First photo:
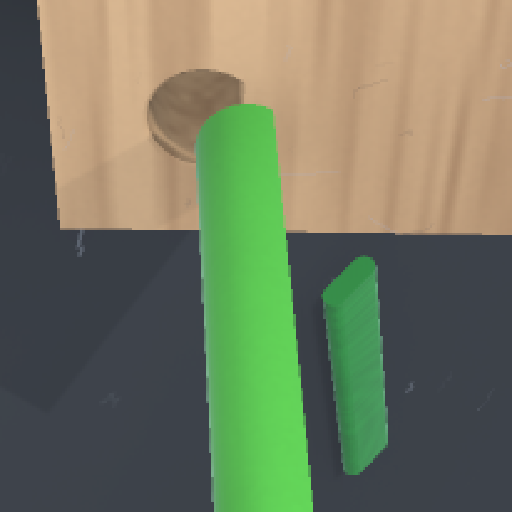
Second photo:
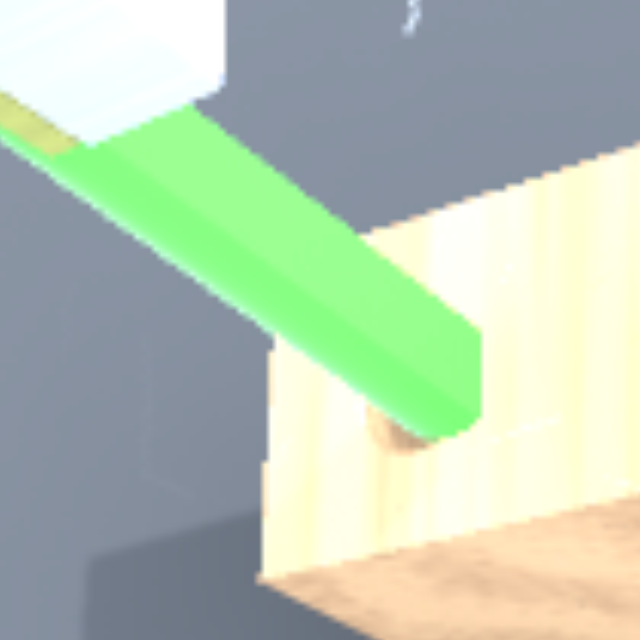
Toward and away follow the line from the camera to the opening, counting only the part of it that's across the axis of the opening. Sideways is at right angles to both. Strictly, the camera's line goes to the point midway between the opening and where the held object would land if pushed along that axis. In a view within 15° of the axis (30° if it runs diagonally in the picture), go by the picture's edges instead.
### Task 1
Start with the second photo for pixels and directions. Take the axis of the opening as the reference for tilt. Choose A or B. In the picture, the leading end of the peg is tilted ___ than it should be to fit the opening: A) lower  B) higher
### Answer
A
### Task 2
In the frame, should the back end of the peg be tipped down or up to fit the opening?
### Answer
down
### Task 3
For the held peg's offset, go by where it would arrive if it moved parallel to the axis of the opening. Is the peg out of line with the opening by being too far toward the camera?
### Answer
Yes
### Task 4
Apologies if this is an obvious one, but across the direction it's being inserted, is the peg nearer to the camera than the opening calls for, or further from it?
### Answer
nearer
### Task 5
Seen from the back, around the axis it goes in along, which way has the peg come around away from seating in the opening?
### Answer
Counterclockwise
